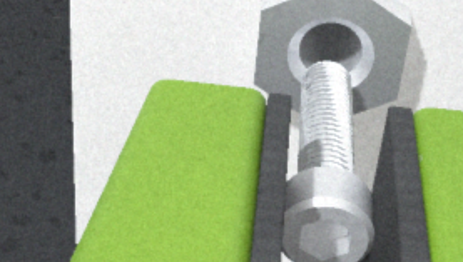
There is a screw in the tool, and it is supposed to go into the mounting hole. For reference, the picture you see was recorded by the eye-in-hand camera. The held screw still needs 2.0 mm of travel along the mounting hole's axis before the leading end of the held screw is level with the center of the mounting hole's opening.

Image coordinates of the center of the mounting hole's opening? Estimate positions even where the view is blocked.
[330, 56]
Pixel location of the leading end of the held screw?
[326, 81]
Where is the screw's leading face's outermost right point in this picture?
[351, 81]
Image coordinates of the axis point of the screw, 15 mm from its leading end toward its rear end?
[325, 173]
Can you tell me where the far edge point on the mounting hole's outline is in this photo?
[330, 83]
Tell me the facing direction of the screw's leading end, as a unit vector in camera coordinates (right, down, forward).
[0.07, -0.57, 0.82]
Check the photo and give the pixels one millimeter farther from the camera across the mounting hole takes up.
8.8
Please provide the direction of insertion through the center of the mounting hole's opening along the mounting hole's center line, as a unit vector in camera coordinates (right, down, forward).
[0.07, -0.57, 0.82]
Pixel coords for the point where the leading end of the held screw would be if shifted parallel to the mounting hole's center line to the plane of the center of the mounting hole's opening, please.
[326, 70]
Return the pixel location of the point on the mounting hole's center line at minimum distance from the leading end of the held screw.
[330, 66]
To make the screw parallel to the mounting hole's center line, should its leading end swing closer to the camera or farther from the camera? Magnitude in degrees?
0°
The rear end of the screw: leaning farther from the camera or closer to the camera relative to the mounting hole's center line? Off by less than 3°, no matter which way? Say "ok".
ok
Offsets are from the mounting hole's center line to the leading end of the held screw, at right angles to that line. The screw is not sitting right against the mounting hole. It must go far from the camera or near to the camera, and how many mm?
Near to the camera, by 2 mm.
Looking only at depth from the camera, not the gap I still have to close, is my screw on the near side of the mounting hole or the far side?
It's on the far side.
